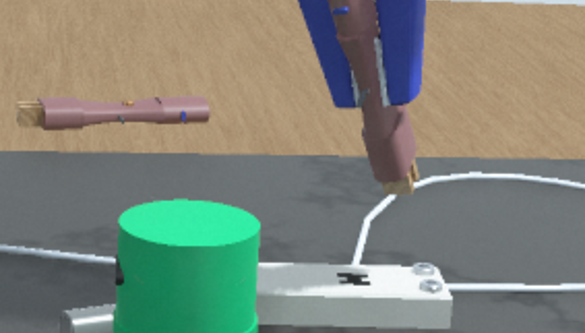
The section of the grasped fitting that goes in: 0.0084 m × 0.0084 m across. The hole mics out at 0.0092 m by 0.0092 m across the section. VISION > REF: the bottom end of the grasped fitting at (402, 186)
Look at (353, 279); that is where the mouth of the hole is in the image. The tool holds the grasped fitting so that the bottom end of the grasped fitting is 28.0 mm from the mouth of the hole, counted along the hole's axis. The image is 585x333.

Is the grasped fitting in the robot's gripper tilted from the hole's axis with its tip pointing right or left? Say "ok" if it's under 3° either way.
Right
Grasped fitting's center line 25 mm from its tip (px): (383, 116)
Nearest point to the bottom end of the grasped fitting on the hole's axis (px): (361, 188)

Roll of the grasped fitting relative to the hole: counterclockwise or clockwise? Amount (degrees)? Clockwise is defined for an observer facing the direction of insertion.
Can't tell exactly from this view: somewhere between 36° clockwise and 3° clockwise. I'd look again from closer, or from another side.
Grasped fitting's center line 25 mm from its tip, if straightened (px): (409, 102)
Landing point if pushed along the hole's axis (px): (394, 276)

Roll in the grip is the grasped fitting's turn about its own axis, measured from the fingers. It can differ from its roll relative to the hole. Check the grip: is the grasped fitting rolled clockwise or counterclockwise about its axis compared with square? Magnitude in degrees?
Can't tell exactly from this view: probably between 24° clockwise and 10° counterclockwise. A closer look or another angle would help.

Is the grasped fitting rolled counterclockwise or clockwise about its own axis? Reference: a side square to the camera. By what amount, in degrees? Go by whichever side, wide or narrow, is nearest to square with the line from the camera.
Can't tell exactly from this view: somewhere between 34° clockwise and 0°. I'd look again from closer, or from another side.
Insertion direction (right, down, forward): [-0.06, 0.95, 0.29]
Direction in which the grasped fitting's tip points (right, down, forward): [0.25, 0.79, 0.56]

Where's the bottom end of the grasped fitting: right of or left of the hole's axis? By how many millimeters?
11.8 mm right

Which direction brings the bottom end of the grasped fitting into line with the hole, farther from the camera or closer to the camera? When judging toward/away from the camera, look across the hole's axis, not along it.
Closer

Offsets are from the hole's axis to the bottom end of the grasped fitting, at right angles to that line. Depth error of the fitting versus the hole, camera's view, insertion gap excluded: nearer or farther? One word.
farther
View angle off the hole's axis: 69°

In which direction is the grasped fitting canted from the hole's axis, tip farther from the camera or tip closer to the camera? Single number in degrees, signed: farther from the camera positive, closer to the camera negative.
20
